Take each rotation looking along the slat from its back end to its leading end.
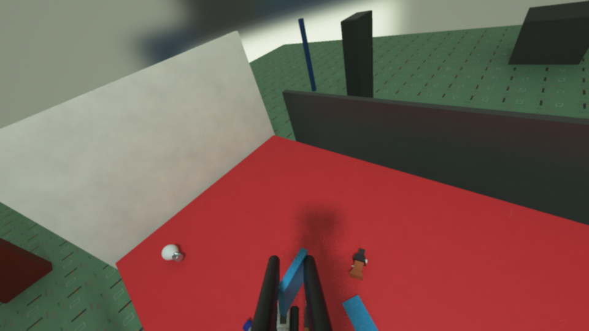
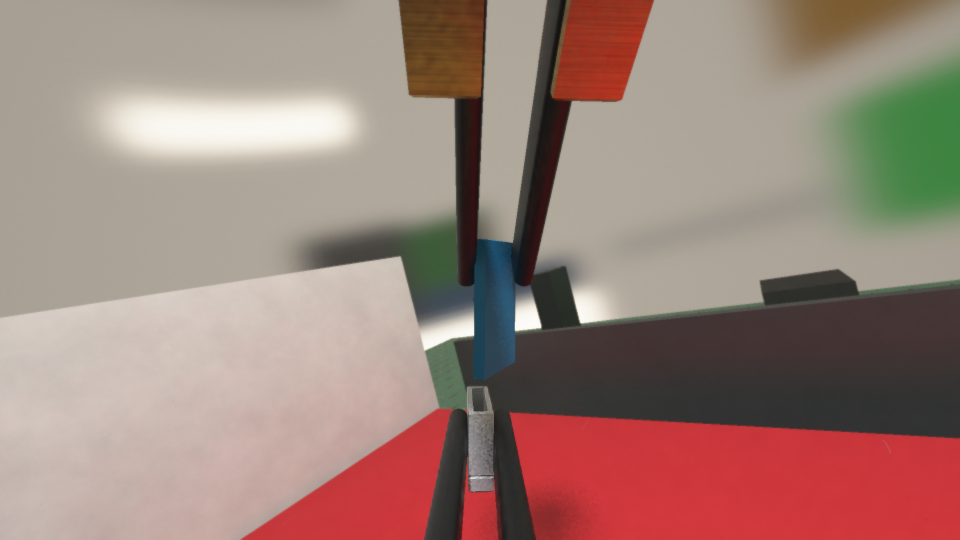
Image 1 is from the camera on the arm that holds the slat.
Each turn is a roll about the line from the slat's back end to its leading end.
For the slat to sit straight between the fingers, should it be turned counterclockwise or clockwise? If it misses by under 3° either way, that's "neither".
counterclockwise
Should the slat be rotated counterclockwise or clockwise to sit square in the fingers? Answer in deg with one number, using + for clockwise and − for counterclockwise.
-31
